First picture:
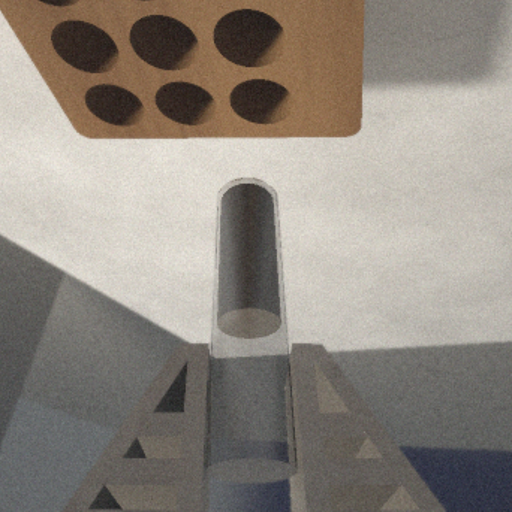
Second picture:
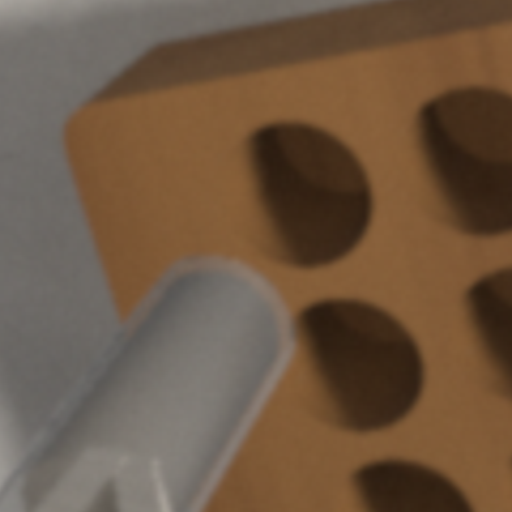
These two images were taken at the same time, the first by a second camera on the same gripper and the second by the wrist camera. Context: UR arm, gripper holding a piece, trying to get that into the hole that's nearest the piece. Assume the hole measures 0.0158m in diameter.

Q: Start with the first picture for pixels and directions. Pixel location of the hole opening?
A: (261, 102)
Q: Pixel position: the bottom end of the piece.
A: (247, 196)
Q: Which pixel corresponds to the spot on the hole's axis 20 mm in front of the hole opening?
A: (251, 168)
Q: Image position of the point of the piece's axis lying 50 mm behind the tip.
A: (251, 468)
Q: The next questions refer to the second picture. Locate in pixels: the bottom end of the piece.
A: (227, 315)
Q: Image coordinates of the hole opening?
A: (297, 196)
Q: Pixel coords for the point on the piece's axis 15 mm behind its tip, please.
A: (160, 415)
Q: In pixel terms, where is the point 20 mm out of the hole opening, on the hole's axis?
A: (248, 273)
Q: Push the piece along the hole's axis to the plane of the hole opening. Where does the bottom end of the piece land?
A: (298, 201)
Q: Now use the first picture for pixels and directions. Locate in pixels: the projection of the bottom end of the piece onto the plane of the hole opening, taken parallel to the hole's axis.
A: (261, 100)
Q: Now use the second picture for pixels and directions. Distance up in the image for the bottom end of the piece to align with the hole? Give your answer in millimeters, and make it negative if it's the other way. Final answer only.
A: 0.6
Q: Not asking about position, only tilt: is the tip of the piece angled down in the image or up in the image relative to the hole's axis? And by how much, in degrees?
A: Up, 7°
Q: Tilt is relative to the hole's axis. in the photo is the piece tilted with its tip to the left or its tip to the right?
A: right
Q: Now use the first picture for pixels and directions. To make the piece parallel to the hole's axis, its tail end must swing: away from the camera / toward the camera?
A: Away
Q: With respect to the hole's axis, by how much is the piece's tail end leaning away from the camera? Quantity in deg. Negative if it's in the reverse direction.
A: -8
